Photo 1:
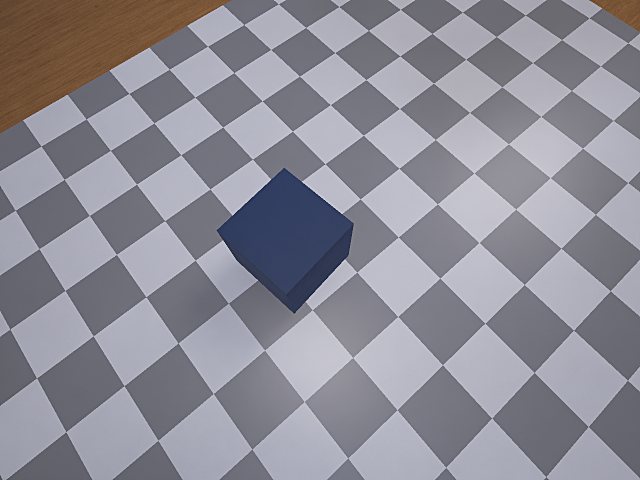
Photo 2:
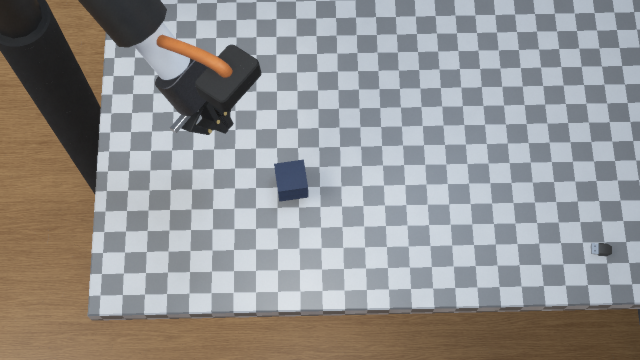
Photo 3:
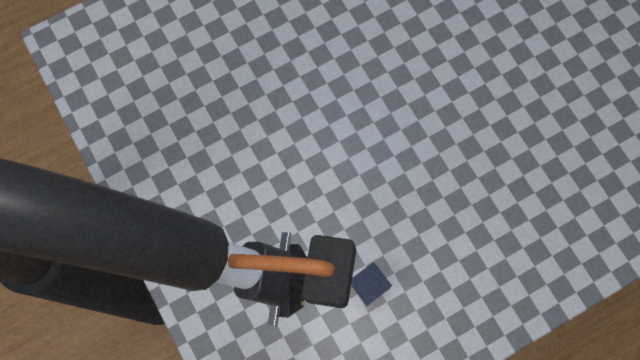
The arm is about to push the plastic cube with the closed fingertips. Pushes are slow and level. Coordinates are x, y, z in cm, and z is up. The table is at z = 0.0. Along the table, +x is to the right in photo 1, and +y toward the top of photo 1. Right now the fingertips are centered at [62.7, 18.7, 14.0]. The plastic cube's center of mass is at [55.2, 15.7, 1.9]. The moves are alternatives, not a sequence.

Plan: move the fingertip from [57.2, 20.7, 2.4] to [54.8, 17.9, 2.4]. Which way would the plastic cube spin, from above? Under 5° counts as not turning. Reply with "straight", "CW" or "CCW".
CCW

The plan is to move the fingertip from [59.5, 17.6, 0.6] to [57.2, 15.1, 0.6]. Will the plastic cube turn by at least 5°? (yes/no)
yes

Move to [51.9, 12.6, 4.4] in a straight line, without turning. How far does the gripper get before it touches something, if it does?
All the way

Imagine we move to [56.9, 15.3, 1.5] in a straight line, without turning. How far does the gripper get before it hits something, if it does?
About 11.6 cm

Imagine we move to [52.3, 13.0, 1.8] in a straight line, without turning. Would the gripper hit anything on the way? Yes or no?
Yes
